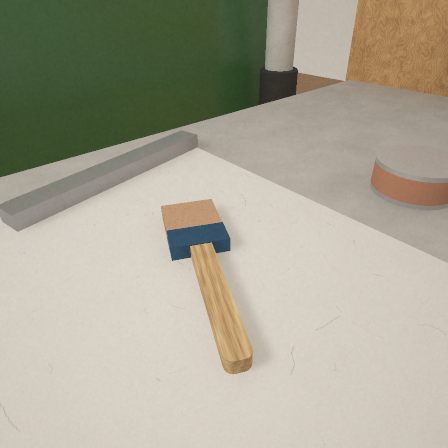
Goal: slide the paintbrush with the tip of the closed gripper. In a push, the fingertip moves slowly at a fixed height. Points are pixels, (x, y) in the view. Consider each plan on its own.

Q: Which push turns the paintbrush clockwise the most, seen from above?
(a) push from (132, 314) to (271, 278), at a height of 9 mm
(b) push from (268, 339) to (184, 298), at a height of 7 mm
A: (b)
